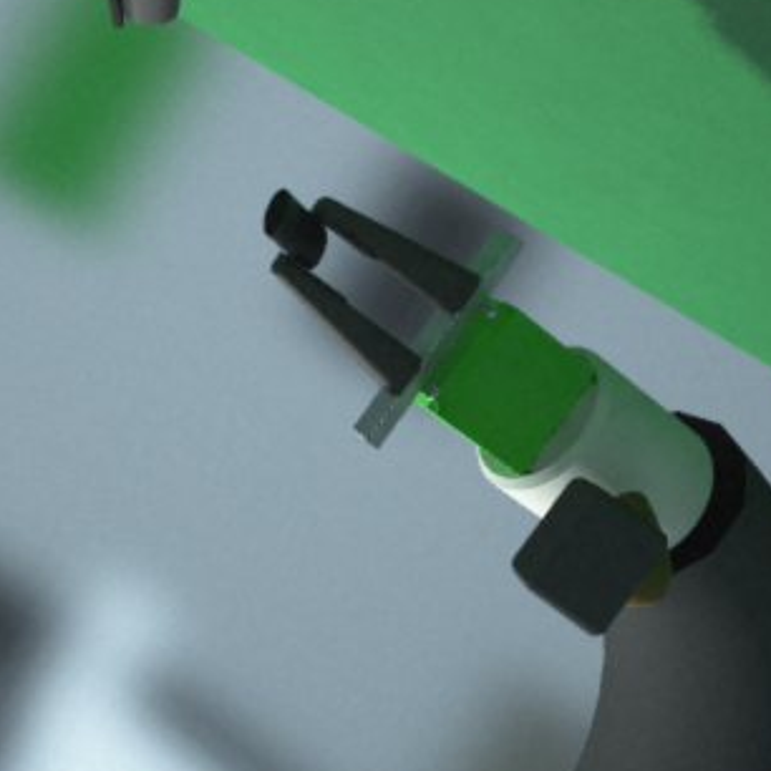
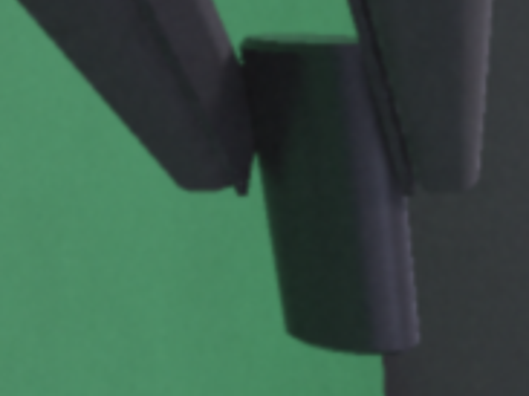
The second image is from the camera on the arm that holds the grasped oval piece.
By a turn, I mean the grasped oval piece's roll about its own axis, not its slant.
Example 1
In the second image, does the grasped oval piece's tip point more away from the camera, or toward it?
away
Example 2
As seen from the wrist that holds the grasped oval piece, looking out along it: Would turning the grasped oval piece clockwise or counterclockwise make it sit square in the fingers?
counterclockwise
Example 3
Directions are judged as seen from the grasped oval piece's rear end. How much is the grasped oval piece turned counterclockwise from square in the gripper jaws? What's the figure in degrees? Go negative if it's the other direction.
-22
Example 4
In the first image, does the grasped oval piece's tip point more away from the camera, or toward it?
toward
